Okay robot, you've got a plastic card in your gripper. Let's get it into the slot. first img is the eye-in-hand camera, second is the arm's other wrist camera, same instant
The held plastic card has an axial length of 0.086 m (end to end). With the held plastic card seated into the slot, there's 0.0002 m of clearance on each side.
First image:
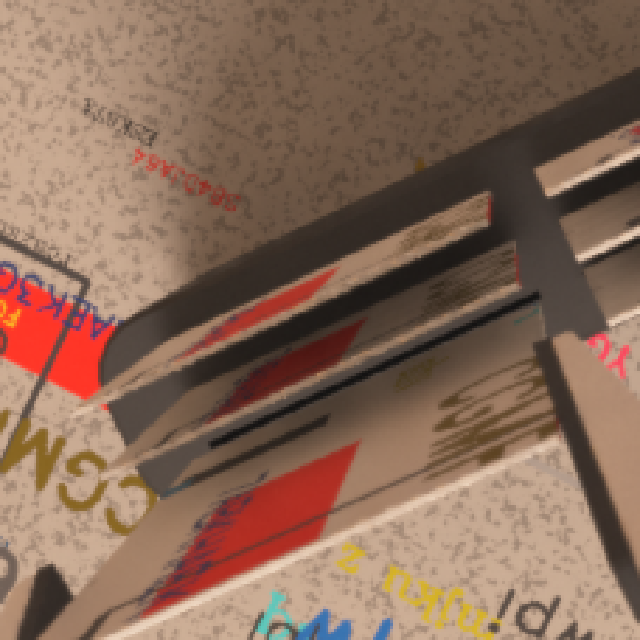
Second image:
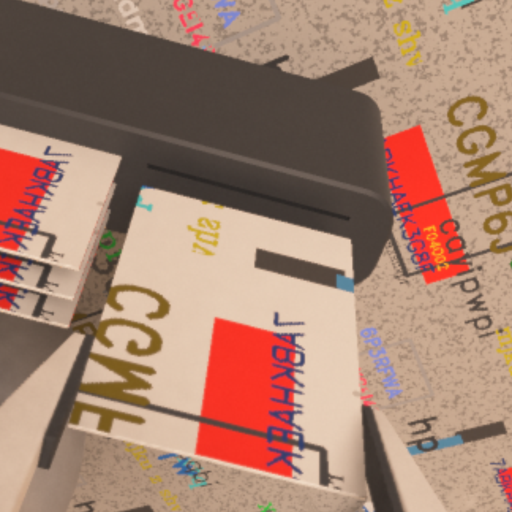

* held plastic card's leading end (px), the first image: (365, 384)
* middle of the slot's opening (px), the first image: (372, 371)
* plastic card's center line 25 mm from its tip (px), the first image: (347, 421)
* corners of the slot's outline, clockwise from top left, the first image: (213, 439), (531, 293), (535, 301), (216, 447)
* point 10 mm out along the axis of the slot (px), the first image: (366, 383)
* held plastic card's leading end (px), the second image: (246, 213)
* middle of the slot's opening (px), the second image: (249, 192)
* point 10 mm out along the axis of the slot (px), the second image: (246, 212)
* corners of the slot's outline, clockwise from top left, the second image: (151, 164), (346, 216), (344, 220), (151, 168)
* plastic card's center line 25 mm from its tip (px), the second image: (240, 269)
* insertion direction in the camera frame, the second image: [0.12, -0.62, 0.78]
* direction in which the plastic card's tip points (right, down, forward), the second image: [0.12, -0.62, 0.78]
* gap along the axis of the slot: 10.8 mm
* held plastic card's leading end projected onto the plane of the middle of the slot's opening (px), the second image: (249, 192)
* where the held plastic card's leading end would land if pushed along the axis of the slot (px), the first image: (371, 371)

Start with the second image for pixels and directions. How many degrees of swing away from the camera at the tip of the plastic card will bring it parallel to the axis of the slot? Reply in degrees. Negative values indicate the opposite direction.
0

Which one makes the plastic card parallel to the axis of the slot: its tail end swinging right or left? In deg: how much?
0°
